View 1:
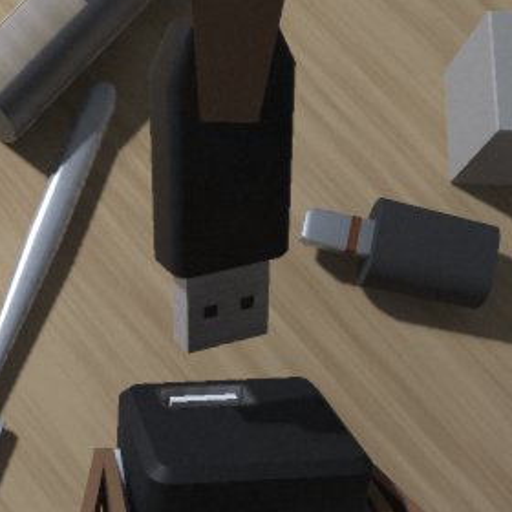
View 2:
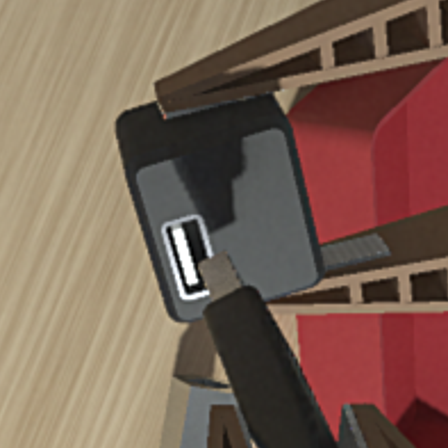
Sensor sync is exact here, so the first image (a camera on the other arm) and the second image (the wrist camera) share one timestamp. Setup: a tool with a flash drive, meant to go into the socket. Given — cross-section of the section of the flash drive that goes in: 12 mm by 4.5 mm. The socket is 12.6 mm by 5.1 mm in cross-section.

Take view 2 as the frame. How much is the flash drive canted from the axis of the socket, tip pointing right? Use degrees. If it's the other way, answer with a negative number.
-2.9
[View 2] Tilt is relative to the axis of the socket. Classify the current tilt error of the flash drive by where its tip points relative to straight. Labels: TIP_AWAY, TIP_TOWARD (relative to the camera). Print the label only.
TIP_TOWARD
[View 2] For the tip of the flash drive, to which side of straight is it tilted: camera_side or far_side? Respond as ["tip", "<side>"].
["tip", "camera_side"]
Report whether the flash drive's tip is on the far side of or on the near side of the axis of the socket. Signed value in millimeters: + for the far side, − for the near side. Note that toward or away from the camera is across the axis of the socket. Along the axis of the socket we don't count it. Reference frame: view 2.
-0.1
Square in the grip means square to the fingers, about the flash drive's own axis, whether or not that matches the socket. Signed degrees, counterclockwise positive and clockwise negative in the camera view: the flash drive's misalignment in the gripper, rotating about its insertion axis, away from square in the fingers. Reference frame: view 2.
29.3°
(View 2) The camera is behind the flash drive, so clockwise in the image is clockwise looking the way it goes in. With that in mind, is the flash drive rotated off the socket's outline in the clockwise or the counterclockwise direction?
It's rotated off in the counterclockwise direction.
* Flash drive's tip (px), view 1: (220, 337)
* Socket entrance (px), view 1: (205, 396)
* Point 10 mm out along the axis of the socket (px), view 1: (211, 333)
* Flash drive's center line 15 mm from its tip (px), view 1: (221, 236)
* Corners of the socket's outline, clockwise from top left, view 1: (158, 389), (243, 385), (253, 402), (166, 406)
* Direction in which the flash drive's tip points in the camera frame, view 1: [0.10, 0.88, 0.47]
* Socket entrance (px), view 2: (191, 257)
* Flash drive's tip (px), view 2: (228, 285)
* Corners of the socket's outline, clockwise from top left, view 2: (164, 227), (197, 217), (217, 287), (185, 296)
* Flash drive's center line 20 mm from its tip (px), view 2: (265, 371)
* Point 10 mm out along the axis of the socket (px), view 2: (201, 290)
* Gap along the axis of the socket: 11.2 mm
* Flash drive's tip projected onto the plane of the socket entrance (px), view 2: (215, 249)
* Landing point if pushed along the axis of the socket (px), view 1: (214, 409)
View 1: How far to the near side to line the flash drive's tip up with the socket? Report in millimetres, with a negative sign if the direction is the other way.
-3.6
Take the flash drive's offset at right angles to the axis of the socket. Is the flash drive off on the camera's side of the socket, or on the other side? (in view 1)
the camera's side
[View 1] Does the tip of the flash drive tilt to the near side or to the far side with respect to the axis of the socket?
Far side
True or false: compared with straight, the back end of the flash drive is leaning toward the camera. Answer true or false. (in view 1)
true
